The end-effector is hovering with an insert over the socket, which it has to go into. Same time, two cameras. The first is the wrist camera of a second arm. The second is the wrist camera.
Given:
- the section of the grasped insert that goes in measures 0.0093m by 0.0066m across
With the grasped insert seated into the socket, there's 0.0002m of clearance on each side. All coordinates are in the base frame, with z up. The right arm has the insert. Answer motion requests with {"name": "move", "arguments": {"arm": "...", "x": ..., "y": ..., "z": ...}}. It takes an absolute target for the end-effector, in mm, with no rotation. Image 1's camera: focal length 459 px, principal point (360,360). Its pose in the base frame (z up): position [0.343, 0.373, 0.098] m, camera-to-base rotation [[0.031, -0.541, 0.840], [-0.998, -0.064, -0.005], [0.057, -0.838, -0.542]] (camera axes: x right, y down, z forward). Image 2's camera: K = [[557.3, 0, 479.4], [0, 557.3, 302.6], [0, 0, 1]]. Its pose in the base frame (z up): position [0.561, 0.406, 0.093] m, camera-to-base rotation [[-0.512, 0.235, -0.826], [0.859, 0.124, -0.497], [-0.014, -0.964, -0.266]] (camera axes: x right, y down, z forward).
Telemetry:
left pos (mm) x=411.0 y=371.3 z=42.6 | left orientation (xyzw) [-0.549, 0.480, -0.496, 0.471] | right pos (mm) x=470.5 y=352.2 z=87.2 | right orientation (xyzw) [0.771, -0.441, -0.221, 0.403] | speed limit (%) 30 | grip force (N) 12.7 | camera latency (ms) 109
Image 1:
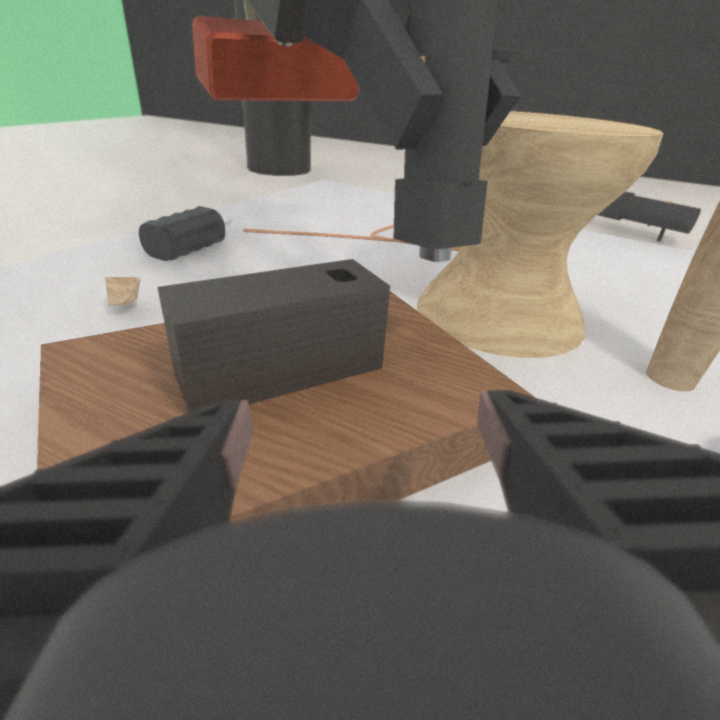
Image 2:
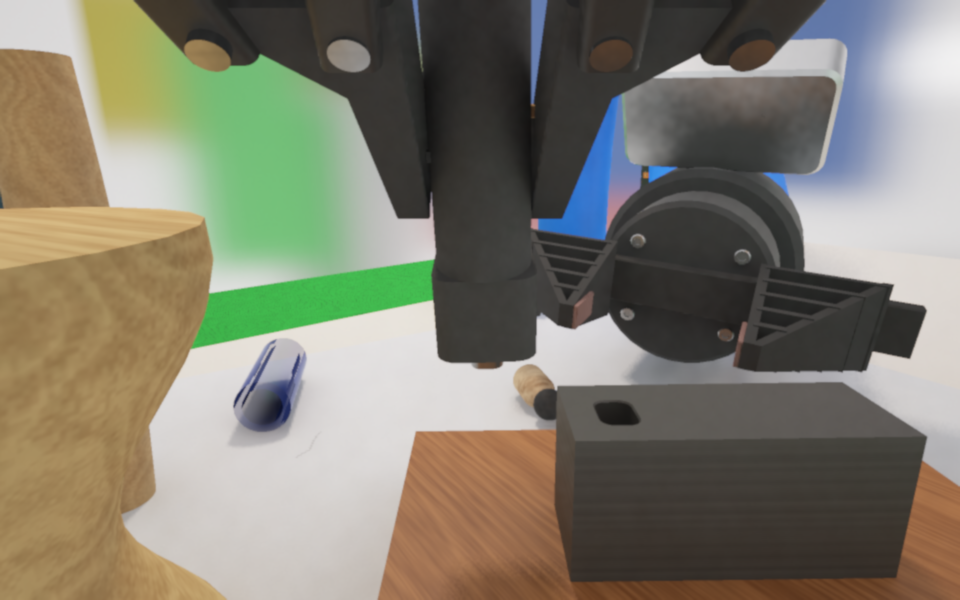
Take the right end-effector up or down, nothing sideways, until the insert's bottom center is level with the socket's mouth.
{"name": "move", "arguments": {"arm": "right", "x": 470.5, "y": 352.2, "z": 81.1}}
